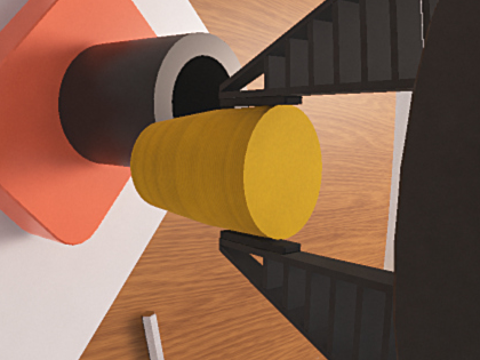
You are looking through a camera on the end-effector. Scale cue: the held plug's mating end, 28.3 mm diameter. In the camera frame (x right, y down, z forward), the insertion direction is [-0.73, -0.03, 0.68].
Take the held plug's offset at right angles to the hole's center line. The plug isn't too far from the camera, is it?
No, it isn't.
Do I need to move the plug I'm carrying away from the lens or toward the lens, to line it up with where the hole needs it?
I need to move it away from the lens.
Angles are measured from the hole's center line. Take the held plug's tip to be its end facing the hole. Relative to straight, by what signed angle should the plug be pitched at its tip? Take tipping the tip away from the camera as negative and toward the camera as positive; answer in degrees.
+3°
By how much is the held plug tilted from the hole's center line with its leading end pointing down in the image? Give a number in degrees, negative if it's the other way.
1
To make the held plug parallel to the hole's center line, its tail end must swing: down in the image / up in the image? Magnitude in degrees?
Down, 1°
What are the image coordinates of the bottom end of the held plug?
(163, 164)
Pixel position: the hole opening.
(205, 103)
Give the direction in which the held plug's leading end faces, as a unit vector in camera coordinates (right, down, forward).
[-0.70, 0.00, 0.71]
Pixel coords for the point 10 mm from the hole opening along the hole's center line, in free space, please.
(231, 103)
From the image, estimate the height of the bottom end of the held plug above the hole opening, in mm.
4.9 mm
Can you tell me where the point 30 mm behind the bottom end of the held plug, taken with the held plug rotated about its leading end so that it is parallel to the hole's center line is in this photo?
(255, 173)
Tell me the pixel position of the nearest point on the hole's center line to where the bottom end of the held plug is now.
(217, 103)
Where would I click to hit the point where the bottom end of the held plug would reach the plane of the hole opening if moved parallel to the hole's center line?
(151, 163)
